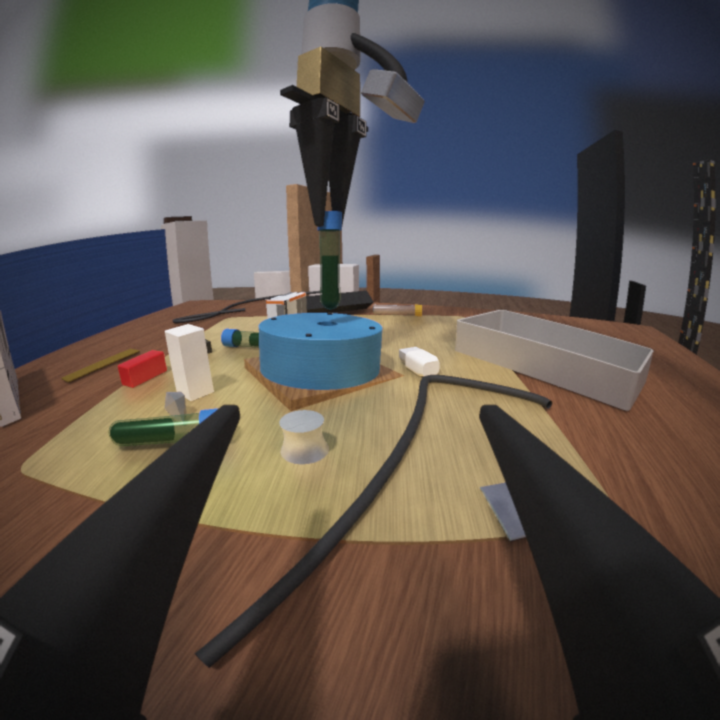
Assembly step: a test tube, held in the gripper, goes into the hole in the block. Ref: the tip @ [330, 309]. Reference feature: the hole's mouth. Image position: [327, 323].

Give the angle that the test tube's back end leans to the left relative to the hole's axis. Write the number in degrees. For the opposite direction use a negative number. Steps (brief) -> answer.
Tip at [330, 309]
50 mm back along its center line: [329, 249]
If it were straight, that would be at [332, 249]
The difference has a component of 2.8 px to the left
At about 1.22 px/mm, that's 2.8 / 1.22 = 2.3 mm
Its back end leans asin(2.3 / 50) = 3° that way, so its tip points to the right
=> +3
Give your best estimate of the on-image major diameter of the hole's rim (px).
21 px
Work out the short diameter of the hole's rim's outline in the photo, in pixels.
4 px
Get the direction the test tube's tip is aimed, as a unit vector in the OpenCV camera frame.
[0.00, 0.97, 0.26]
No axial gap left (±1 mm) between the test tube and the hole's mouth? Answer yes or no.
No
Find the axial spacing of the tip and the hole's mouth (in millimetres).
12.0 mm
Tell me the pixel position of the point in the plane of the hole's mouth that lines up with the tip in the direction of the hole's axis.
[330, 323]
